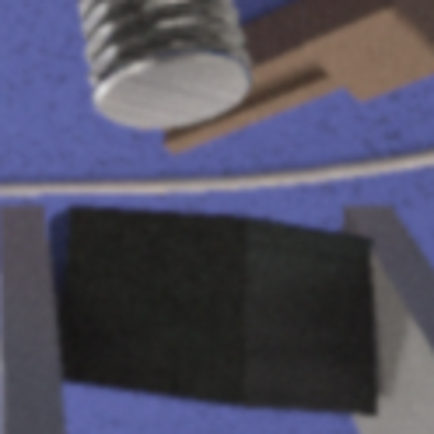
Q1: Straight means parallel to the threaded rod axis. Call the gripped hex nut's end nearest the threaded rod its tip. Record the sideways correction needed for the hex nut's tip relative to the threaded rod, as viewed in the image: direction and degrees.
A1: Left, 13°
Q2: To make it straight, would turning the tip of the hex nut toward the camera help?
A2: No
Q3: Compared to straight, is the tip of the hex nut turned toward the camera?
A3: Yes
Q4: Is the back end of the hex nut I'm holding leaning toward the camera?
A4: No.
